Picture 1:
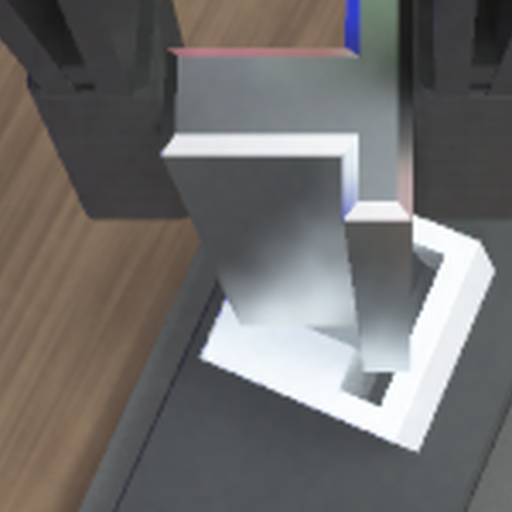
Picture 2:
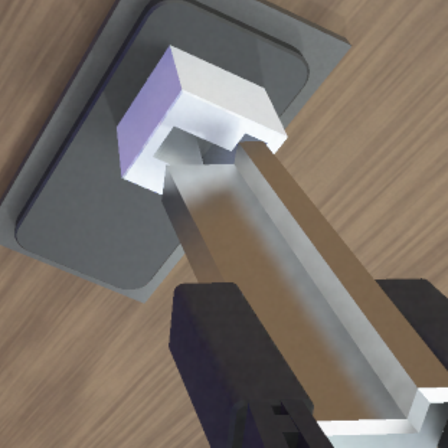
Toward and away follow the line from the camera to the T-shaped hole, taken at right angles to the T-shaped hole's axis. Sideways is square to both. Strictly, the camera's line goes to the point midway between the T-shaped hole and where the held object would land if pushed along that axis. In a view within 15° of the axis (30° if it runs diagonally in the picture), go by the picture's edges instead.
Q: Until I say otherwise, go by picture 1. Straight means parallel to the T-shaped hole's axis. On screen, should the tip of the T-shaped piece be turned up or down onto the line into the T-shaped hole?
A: up
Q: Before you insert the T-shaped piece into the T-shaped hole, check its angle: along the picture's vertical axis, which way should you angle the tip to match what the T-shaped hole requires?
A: Up
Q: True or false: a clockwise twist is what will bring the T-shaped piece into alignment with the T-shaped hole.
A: True
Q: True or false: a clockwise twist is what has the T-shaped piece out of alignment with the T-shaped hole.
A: False
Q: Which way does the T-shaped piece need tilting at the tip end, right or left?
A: Right
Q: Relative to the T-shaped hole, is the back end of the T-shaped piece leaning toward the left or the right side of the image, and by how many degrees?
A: Toward the right side, 8 degrees
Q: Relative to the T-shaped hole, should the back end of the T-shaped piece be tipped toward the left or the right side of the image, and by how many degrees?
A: Toward the left side, 8 degrees
